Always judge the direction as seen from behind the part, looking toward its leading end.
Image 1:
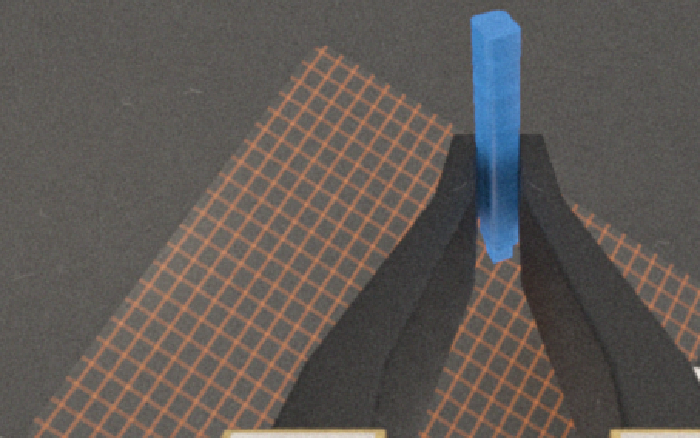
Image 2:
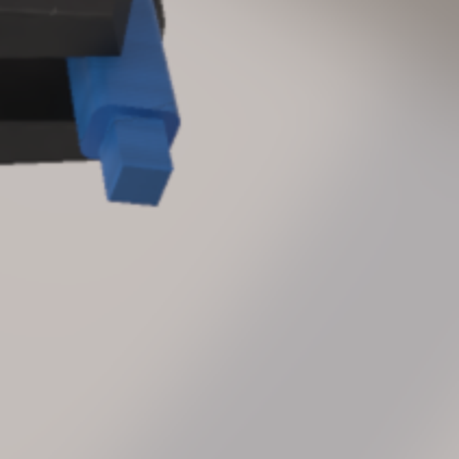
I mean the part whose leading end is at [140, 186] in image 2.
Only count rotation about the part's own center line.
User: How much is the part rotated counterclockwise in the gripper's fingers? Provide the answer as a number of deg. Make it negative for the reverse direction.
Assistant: 25

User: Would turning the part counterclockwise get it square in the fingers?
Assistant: no
